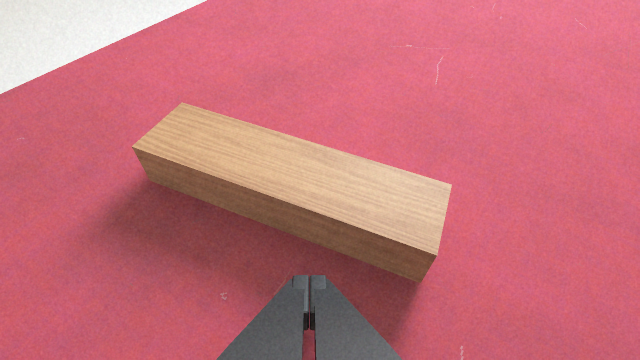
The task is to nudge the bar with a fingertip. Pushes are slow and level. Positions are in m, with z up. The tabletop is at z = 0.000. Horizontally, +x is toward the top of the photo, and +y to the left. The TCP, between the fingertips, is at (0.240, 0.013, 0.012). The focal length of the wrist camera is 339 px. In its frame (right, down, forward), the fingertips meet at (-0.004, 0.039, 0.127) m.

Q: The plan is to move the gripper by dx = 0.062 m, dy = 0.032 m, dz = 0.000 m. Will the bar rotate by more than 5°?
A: Yes.

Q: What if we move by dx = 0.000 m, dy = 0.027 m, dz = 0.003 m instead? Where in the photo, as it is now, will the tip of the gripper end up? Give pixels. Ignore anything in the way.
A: (236, 278)

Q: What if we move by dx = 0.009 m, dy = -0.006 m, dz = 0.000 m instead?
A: (325, 260)
